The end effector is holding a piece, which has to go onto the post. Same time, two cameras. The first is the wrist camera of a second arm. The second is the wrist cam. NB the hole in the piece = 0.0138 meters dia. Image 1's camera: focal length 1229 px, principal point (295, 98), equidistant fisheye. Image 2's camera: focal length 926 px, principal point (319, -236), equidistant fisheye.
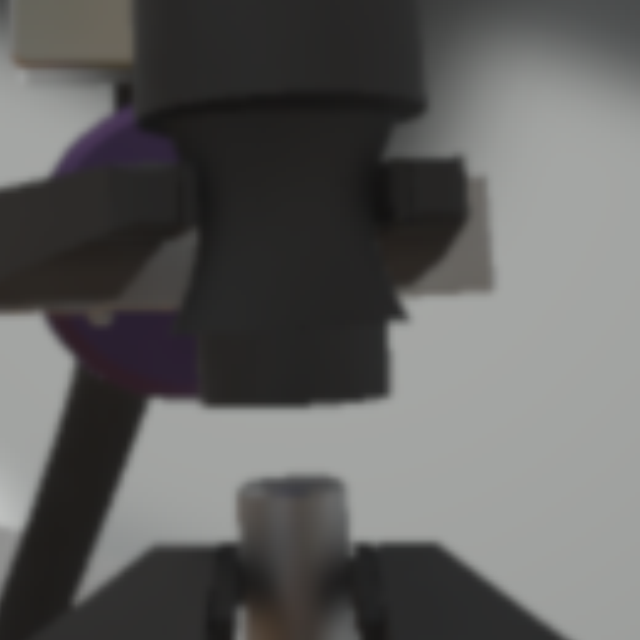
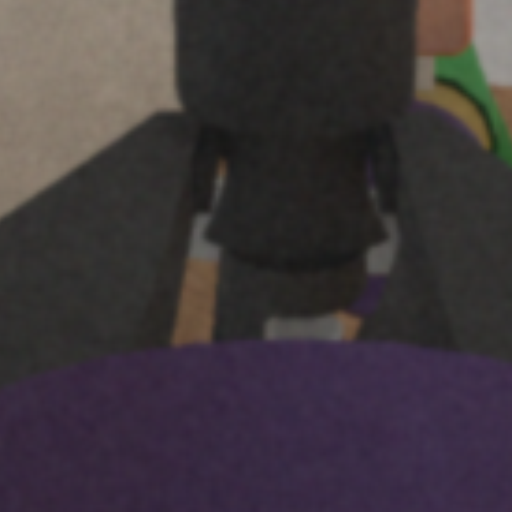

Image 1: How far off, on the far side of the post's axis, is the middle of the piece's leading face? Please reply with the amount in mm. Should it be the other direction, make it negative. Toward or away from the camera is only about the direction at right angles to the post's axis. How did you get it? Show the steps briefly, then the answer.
Image 1: leading end at (296, 401), post at (291, 481)
Image 2: leading end at (295, 282), post at (304, 325)
Let g be the gap along the axis, d the offset away from image 1's camera, and s the offset to the right in image 1
s ≈ 1.2 mm
In image 1 it looks 9.8 mm out along the axis: 0.99 g + 0.13 d = 9.8
In image 2 it looks 7.4 mm out along the axis: 0.82 g - 0.56 d + 0.12 s = 7.4
Solving: g = 9.7 mm, d = 1.3 mm
Final answer: +1.3

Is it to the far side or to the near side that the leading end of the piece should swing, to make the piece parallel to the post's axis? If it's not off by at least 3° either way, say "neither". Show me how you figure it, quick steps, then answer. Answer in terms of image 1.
If it were straight, the piece would be seen about 86° from end-on
It's seen about 86° from end-on
Its rear end leans 86 - 86 = 0°
Final answer: neither
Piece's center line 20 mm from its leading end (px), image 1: (287, 238)
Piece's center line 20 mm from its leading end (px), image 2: (295, 176)
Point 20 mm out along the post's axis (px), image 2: (304, 226)
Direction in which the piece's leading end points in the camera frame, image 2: [-0.01, 1.00, 0.01]
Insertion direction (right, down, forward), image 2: [-0.01, 1.00, 0.01]
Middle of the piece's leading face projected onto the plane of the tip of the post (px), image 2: (295, 328)
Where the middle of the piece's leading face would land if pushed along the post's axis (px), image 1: (300, 480)
